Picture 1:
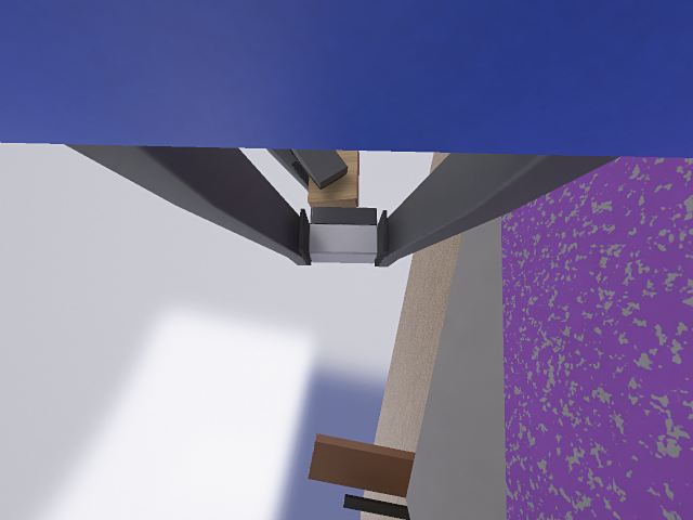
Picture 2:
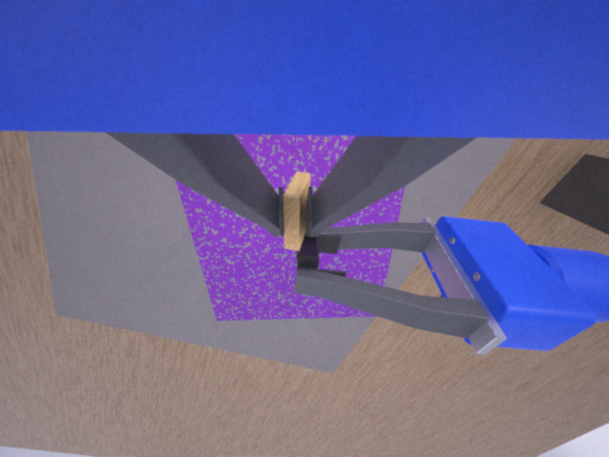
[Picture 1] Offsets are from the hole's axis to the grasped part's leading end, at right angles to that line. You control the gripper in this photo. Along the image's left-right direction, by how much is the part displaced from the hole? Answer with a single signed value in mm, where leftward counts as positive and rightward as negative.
+6 mm
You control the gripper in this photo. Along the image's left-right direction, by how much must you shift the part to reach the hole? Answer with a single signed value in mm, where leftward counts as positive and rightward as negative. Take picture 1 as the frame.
-6 mm
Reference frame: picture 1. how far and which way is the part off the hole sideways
6 mm left
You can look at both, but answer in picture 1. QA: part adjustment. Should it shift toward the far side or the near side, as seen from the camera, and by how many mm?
Near side, 7 mm
